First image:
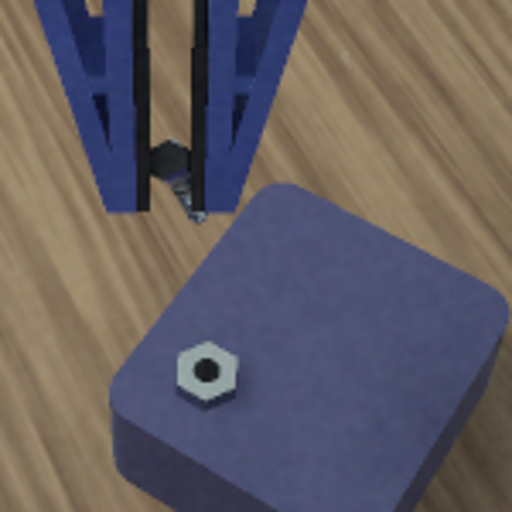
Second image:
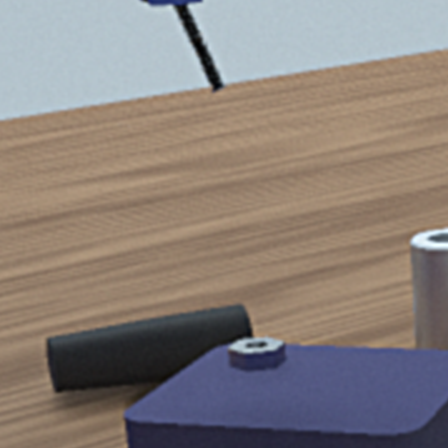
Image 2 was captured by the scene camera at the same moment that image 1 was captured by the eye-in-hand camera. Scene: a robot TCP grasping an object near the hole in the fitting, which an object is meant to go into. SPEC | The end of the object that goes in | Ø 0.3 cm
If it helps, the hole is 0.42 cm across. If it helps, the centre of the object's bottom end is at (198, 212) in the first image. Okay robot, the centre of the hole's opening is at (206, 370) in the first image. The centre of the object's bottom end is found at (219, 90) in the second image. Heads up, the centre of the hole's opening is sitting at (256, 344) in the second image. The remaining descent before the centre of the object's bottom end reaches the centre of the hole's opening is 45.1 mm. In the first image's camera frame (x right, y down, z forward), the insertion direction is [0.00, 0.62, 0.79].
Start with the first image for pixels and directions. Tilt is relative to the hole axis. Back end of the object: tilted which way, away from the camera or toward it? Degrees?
Toward the camera, 19°
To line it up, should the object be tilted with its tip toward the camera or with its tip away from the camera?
Tilt it 19° with its tip toward the camera.
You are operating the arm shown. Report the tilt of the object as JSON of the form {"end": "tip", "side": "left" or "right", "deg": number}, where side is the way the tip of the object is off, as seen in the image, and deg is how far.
{"end": "tip", "side": "right", "deg": 9}
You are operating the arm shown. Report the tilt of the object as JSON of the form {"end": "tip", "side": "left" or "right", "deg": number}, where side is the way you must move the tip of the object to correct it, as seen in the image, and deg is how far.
{"end": "tip", "side": "left", "deg": 9}
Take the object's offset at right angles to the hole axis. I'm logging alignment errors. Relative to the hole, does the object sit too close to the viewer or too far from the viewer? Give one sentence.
It sits too close to the viewer.
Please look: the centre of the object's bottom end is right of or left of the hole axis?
Left
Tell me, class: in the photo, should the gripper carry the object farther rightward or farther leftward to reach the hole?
It should carry it farther rightward.
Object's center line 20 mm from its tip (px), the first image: (172, 165)
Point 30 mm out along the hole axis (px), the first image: (210, 262)
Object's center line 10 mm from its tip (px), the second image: (194, 35)
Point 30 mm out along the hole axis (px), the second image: (242, 178)
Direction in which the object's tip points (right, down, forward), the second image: [0.41, 0.88, 0.23]
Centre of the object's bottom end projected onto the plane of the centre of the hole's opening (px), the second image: (241, 343)
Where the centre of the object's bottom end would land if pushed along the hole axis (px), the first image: (194, 384)
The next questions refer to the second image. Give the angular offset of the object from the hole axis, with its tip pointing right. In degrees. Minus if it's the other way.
20
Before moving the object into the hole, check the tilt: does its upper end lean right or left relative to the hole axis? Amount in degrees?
Left, 20°
